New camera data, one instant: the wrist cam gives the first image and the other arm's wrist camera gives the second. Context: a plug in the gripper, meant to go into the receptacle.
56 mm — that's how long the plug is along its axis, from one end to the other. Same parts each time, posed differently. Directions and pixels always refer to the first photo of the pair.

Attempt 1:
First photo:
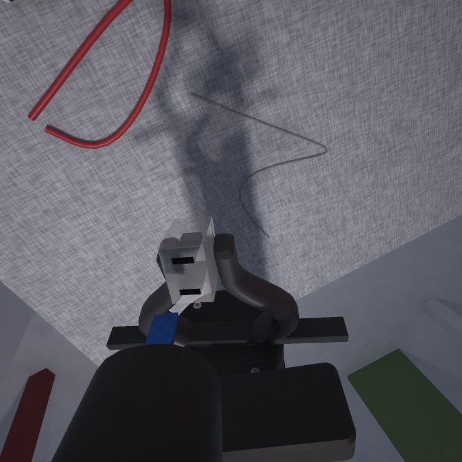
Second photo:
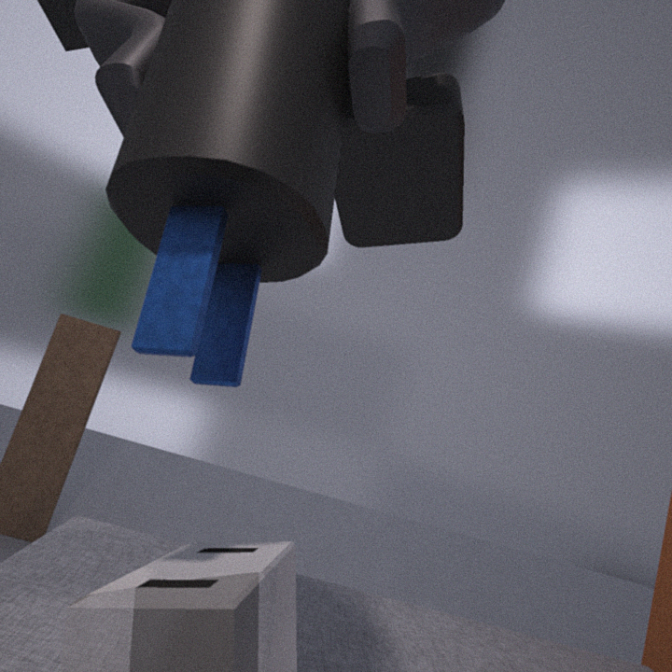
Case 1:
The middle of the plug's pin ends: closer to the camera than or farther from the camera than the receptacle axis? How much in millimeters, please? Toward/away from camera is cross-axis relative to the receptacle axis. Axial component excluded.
4.1 mm farther

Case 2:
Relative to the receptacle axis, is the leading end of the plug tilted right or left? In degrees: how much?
4° left

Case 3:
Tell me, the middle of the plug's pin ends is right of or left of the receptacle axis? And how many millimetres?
1.1 mm right

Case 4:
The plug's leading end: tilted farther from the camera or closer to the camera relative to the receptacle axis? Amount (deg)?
9° farther
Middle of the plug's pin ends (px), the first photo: (171, 334)
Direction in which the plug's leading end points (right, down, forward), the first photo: [-0.05, -0.34, 0.94]

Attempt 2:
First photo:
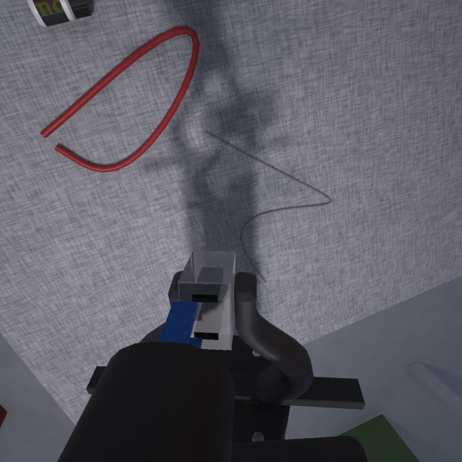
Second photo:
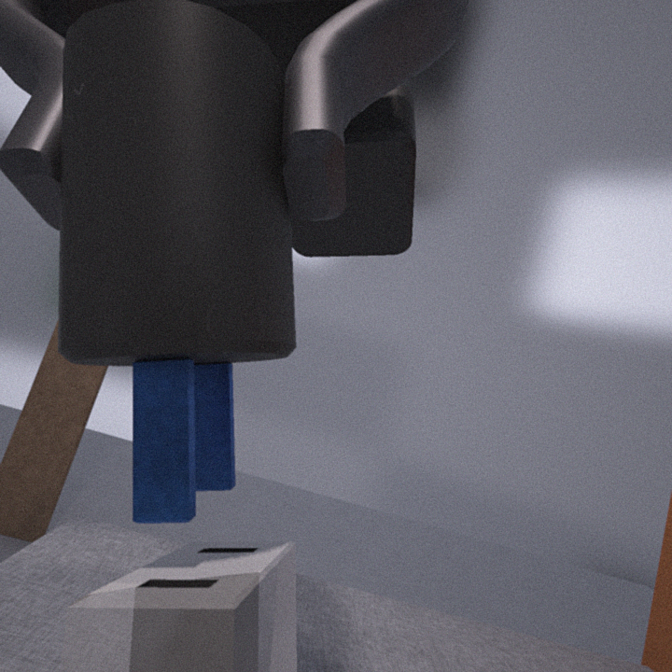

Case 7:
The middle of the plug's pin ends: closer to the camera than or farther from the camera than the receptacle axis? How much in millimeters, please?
1.8 mm closer

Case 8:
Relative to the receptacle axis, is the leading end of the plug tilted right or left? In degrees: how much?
3° left

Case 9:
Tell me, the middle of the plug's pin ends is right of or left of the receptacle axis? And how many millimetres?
4.2 mm left

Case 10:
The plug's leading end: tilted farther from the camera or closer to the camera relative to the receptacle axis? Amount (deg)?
8° closer
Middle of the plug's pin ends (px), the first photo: (188, 321)
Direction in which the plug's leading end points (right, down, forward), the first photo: [0.07, -0.45, 0.89]
